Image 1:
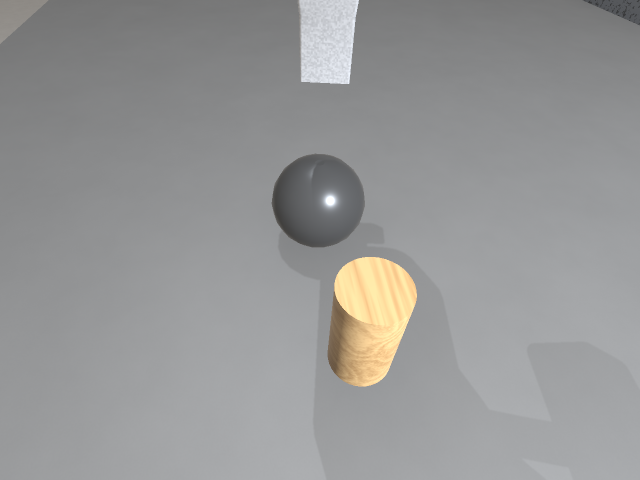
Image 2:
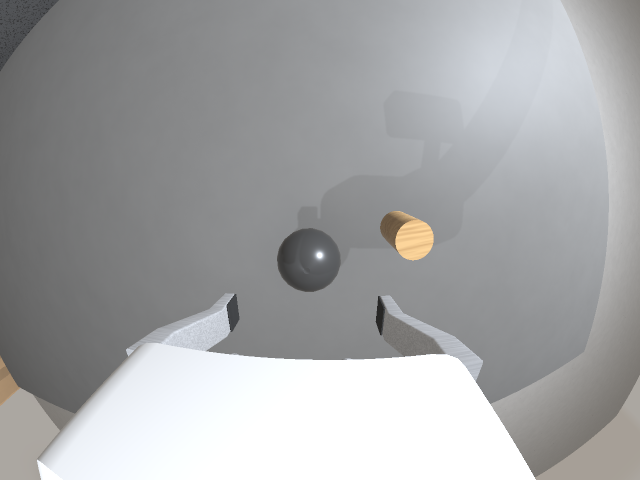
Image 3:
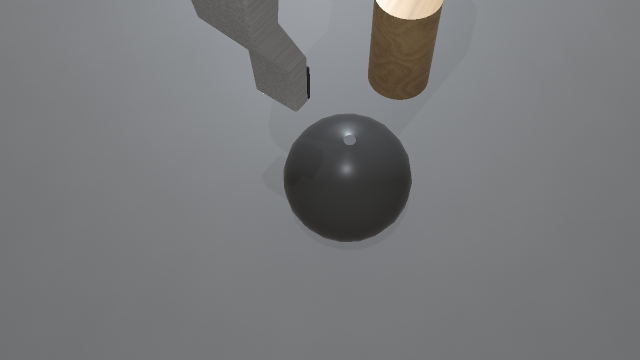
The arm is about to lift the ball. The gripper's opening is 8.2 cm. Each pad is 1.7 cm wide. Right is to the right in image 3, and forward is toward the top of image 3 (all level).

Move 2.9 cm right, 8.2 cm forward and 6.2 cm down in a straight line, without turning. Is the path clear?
Yes.
